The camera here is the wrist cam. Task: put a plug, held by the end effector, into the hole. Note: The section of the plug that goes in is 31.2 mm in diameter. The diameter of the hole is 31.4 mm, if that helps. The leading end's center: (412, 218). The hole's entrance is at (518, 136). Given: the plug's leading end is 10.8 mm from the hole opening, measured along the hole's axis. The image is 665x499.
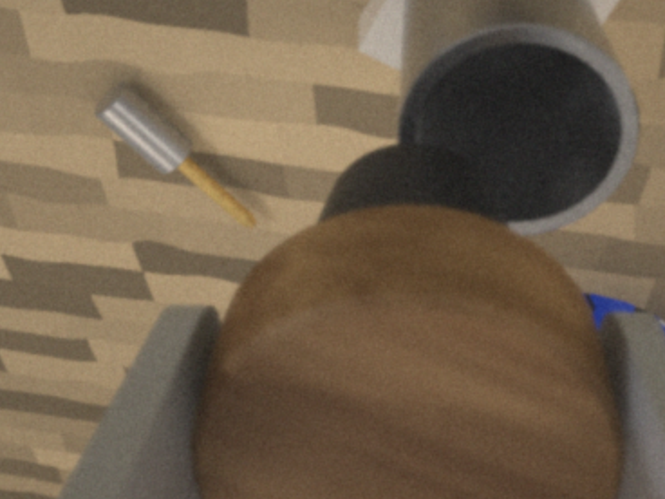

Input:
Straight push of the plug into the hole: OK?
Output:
No. Move the plug 17 mm right and 6 mm closer to the camera. Then slide it straight in.
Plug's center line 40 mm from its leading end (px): (407, 451)
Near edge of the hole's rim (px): (513, 43)
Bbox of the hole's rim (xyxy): [416, 43, 621, 221]
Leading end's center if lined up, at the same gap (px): (526, 175)
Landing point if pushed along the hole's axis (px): (413, 177)
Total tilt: 0.3°
